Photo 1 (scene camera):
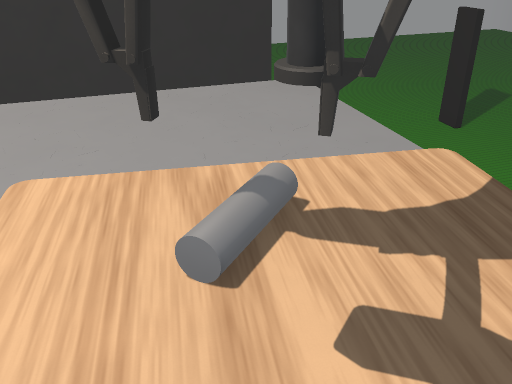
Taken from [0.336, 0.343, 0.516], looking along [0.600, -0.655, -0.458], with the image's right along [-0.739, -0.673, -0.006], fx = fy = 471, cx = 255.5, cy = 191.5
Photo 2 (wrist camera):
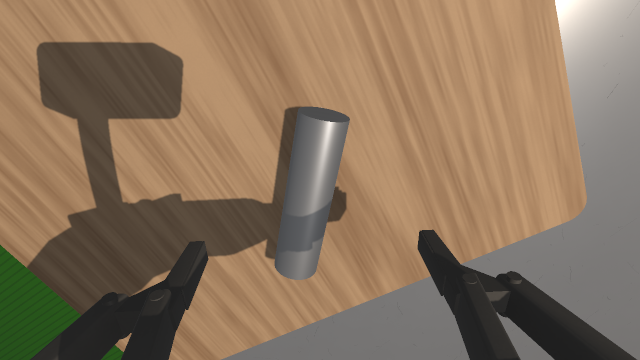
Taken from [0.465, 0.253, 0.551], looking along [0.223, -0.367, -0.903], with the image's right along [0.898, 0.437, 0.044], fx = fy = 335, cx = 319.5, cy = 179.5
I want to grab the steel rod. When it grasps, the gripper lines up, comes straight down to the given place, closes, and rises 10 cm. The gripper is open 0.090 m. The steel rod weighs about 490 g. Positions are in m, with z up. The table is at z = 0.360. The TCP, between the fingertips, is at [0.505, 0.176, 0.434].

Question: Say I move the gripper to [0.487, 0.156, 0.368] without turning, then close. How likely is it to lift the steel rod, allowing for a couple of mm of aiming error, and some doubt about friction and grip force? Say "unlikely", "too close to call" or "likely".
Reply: likely

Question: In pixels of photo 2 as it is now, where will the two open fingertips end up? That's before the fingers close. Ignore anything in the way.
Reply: [196, 198] and [344, 191]

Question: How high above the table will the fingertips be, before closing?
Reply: 0.008 m

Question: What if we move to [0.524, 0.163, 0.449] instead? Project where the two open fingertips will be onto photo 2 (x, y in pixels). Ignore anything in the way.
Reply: [232, 314] and [450, 302]

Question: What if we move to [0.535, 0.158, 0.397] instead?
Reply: [265, 251] and [424, 243]

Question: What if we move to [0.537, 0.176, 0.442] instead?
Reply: [276, 287] and [486, 276]

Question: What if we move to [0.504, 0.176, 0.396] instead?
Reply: [223, 205] and [394, 197]
